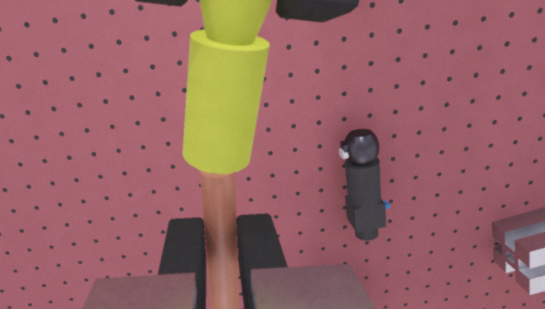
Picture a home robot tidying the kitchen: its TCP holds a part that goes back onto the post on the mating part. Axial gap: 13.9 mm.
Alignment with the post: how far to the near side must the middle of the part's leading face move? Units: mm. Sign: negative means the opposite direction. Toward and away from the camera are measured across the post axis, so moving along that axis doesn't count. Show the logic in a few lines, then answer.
Leading end at [216, 156], post at [217, 169]
Gap along the axis ≈ 13.9 mm
Pushed straight on, it lands at [219, 211]
Its miss has a component of 41.9 px to the near side
Scale that way ≈ 2.1 px/mm
Offset = 41.9 / 2.1 = 20.0 mm
Final answer: -20.0
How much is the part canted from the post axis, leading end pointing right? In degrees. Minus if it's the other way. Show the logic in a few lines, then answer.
Leading end at [216, 156]
20 mm back along its center line: [227, 61]
If it were straight, that would be at [210, 59]
The difference has a component of 16.6 px right
At about 5.45 px/mm, that's 16.6 / 5.45 = 3.0 mm
Its tail end leans asin(3.0 / 20) = 9° that way, so its leading end points left
Final answer: -9
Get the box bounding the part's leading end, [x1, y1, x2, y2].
[182, 140, 249, 174]
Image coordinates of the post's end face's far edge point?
[216, 160]
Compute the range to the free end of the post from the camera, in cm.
10.6 cm
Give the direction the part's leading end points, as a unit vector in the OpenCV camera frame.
[-0.11, 0.84, 0.53]
